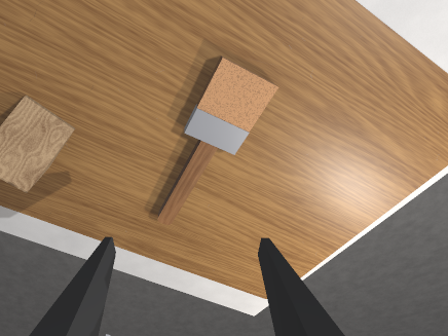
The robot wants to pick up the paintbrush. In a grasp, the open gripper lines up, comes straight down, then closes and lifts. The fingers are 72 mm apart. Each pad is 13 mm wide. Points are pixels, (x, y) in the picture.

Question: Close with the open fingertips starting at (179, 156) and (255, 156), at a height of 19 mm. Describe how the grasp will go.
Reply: The fingers miss it, and close on air.
